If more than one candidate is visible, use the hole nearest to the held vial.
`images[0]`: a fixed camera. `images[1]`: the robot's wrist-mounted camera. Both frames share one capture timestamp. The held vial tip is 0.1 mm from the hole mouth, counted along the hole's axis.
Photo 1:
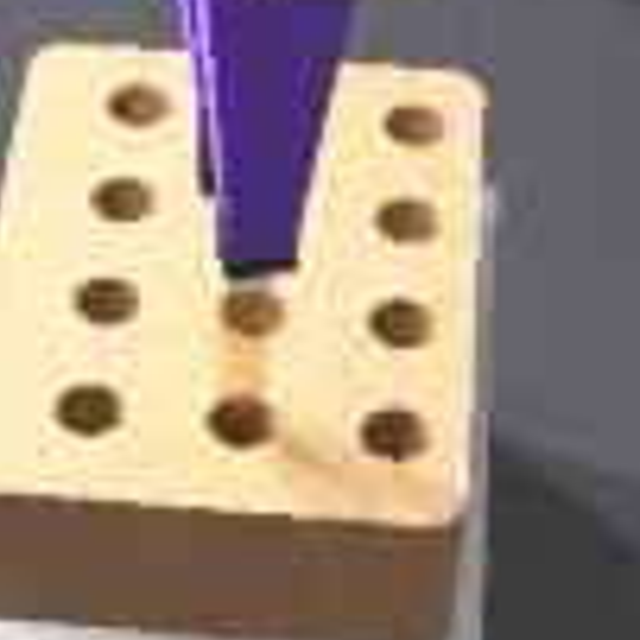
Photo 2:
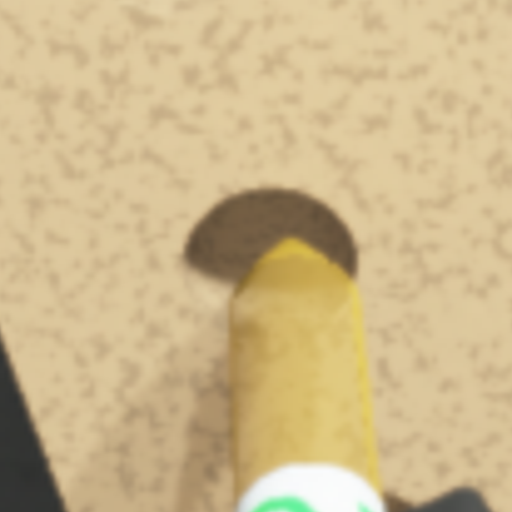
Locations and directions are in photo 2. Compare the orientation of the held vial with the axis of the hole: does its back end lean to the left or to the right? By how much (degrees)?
0°

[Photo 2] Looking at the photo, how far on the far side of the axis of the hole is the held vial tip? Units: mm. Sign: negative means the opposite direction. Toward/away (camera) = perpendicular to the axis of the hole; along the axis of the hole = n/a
-1

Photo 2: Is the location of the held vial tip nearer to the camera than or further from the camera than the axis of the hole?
nearer
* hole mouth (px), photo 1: [241, 421]
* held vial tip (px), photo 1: [239, 413]
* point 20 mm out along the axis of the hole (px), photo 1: [244, 337]
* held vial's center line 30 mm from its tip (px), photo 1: [243, 285]
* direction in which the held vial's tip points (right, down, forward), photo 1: [-0.01, 0.73, 0.68]
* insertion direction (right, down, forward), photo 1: [-0.01, 0.73, 0.68]
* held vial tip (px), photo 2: [290, 253]
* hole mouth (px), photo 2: [269, 265]
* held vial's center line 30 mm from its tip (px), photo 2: [307, 505]
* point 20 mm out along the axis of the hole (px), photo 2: [278, 426]
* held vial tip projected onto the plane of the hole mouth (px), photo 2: [290, 252]
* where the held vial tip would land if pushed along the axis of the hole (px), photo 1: [239, 414]
